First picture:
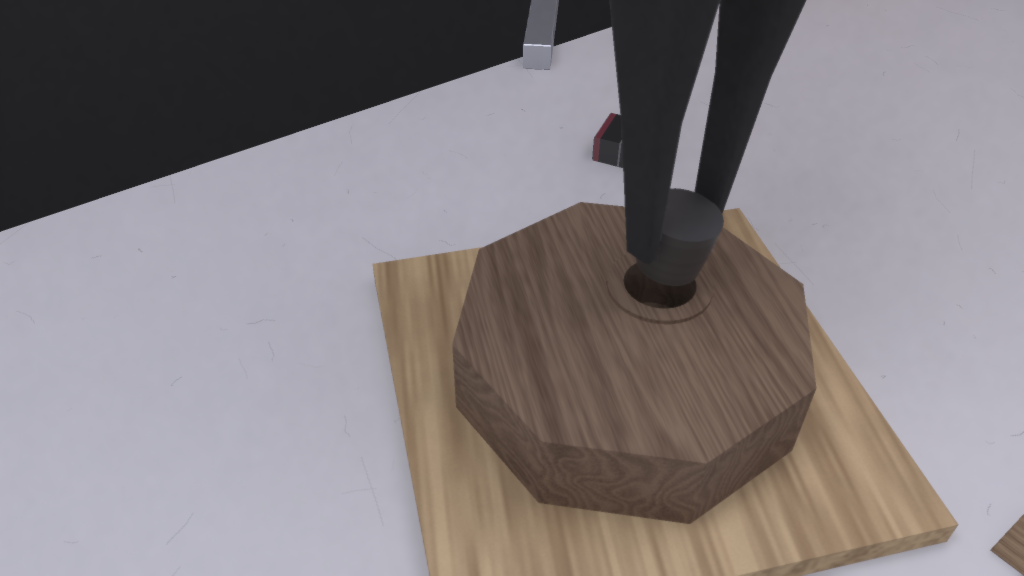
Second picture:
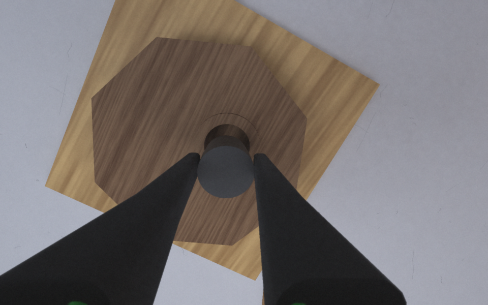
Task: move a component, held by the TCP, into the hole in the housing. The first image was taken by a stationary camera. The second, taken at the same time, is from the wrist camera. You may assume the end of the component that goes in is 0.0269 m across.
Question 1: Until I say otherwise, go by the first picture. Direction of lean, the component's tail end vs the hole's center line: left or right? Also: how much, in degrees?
Right, 6 deg
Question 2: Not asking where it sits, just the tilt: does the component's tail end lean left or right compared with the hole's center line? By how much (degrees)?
Right, 6 deg
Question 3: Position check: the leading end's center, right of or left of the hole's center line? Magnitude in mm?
Right, 1.6 mm
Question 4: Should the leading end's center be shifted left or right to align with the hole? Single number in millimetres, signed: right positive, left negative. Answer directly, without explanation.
-1.6
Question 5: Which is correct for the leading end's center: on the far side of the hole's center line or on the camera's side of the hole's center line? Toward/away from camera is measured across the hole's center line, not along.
Camera's side
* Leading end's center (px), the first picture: (667, 263)
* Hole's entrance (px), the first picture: (659, 283)
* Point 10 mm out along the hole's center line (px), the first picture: (663, 263)
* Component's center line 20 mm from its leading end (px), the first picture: (680, 222)
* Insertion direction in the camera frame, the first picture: [0.00, 0.72, 0.69]
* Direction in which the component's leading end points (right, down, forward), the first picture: [-0.10, 0.70, 0.71]
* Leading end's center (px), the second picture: (226, 155)
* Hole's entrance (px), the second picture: (227, 146)
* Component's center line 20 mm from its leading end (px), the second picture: (226, 169)
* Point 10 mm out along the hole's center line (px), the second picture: (226, 151)
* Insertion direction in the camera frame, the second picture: [0.00, -0.28, 0.96]
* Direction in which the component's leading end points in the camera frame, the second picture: [-0.05, -0.36, 0.93]
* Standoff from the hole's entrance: 11.4 mm
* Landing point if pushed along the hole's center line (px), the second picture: (227, 149)
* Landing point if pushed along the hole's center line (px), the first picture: (663, 285)
